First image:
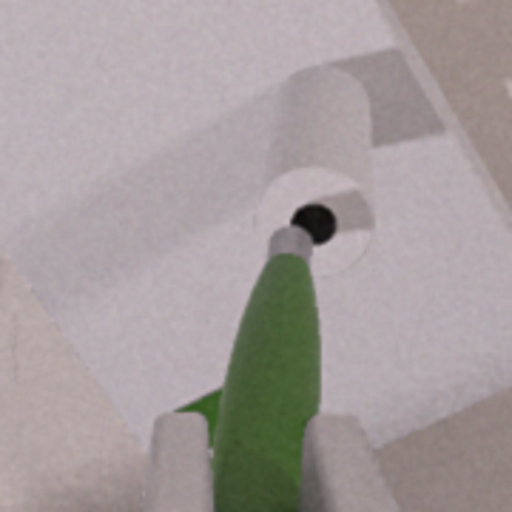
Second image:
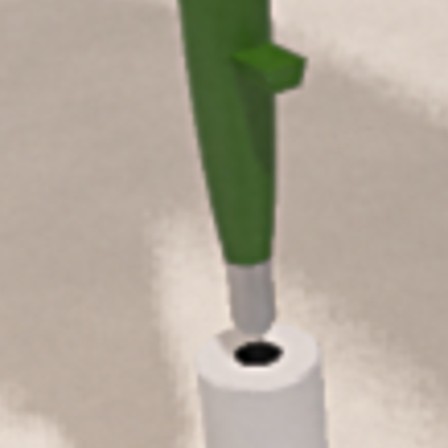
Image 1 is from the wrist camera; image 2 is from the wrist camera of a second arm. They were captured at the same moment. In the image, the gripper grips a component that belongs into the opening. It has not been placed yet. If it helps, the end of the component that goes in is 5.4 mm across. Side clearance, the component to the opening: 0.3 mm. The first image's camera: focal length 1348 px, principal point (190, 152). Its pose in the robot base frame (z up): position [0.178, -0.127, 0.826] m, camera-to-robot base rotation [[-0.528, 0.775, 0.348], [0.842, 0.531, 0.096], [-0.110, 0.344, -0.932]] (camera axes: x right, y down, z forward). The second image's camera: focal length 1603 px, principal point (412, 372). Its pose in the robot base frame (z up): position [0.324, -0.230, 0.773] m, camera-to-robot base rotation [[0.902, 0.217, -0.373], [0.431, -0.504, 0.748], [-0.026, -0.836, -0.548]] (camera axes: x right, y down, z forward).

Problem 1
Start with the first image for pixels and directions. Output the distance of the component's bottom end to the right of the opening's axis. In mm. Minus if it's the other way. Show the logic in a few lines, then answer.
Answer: Tip at (291, 240), opening at (313, 224)
Gap along the axis ≈ 5.2 mm
Pushed straight in, it lands at (293, 223)
Its miss has a component of 20.8 px to the left
Scale that way ≈ 8.03 px/mm
Offset = 20.8 / 8.03 = 2.6 mm
Final answer: -2.6
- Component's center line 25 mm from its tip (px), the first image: (278, 337)
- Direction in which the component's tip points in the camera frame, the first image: [0.12, -0.34, 0.93]
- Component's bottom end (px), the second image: (254, 328)
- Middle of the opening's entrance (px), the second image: (258, 353)
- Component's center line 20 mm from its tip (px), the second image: (240, 175)
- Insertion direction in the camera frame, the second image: [0.03, 0.84, 0.55]
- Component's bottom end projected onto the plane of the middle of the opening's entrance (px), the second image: (258, 365)
